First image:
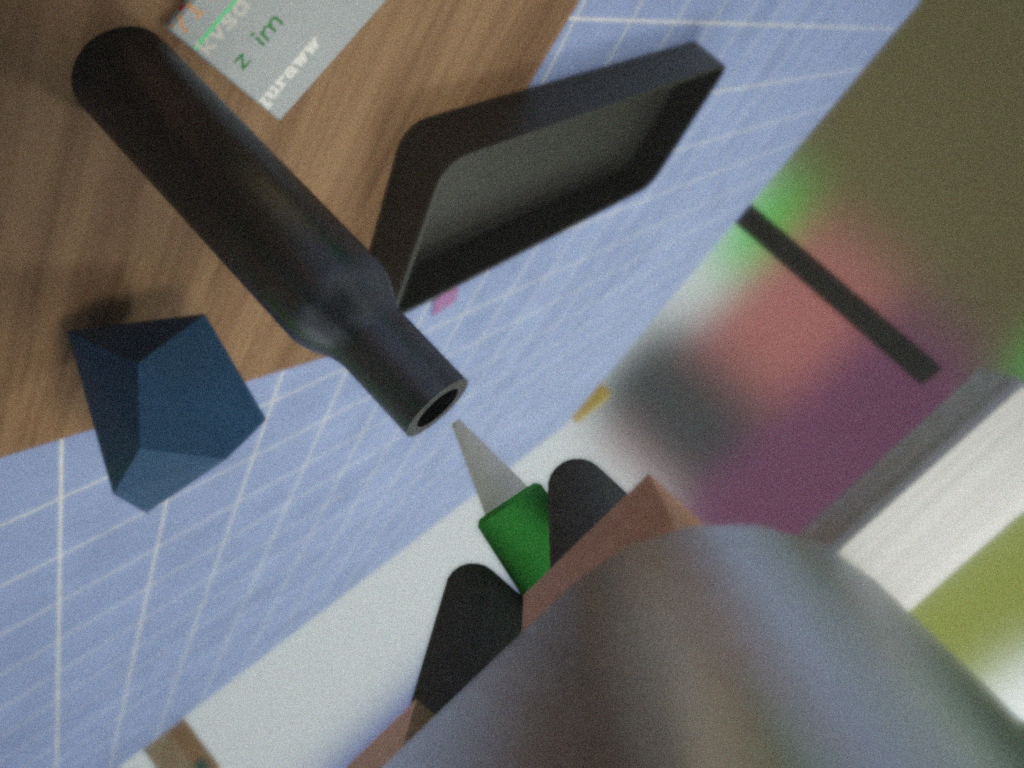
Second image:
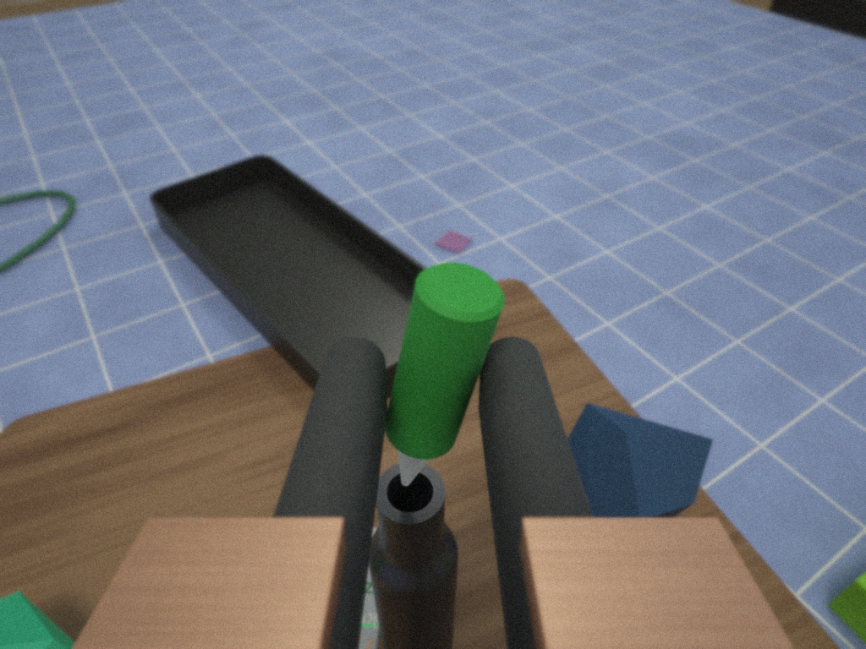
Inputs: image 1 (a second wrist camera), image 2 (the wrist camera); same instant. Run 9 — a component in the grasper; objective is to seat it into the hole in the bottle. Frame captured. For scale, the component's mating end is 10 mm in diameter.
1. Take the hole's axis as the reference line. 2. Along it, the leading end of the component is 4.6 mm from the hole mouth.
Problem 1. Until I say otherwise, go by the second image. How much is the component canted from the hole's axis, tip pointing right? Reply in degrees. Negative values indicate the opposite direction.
-11

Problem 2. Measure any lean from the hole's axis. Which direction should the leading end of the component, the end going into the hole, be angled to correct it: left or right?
right

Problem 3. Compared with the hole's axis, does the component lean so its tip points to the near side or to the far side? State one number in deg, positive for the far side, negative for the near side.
-1

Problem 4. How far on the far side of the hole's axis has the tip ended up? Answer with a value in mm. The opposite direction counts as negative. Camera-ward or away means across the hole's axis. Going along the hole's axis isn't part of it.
-0.4

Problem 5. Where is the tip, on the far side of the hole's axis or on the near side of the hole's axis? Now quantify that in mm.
Near side, 0.4 mm
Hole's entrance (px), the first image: (437, 408)
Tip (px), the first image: (455, 421)
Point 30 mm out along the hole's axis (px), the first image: (542, 520)
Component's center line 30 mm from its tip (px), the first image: (540, 552)
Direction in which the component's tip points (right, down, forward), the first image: [-0.55, -0.82, 0.14]
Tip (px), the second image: (405, 482)
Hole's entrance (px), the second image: (410, 491)
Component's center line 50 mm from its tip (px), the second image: (453, 315)
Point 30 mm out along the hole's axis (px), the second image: (405, 409)
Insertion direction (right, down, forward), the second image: [0.00, 0.73, 0.69]
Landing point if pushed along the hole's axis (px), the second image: (406, 492)
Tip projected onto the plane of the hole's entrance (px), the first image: (439, 405)
